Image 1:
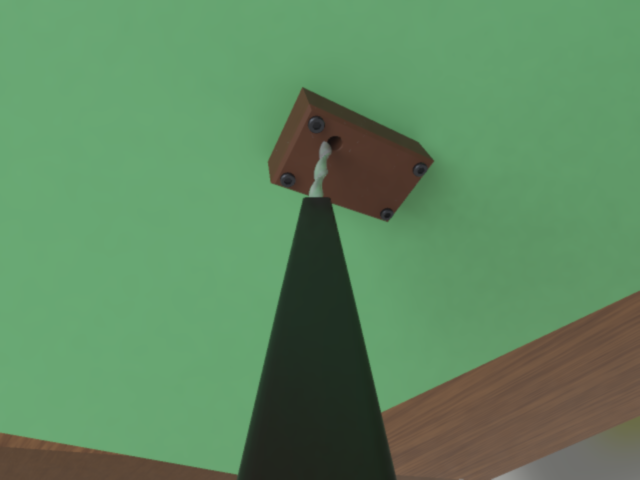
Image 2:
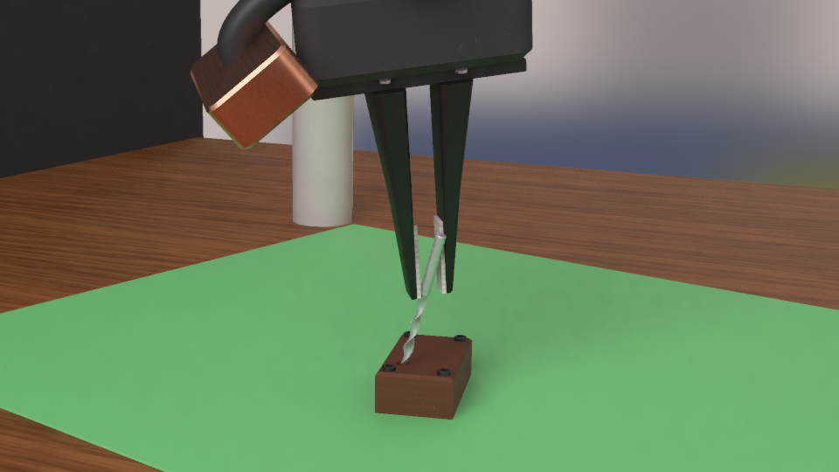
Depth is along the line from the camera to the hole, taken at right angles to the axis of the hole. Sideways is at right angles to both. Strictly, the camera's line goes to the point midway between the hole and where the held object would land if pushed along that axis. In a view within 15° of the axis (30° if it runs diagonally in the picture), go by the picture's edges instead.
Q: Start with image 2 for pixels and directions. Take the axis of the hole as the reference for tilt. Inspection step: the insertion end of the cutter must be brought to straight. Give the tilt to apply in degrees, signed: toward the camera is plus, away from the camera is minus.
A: 15°

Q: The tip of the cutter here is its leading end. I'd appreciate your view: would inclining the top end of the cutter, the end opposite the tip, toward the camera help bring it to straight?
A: No

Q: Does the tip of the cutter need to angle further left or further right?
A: Further right

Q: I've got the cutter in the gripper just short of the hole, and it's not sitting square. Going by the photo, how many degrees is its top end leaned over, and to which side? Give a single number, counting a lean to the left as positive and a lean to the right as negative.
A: -13°

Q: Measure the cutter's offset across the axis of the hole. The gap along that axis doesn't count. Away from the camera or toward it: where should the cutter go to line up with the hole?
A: Away from it

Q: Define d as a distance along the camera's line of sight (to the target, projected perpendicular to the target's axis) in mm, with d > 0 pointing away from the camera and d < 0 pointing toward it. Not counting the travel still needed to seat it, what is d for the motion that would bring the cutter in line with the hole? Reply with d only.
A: 3.4

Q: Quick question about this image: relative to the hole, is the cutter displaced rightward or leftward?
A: It's displaced rightward.

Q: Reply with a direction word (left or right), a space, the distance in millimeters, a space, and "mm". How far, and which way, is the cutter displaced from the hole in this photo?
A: right 0.9 mm

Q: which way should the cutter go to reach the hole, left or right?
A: left
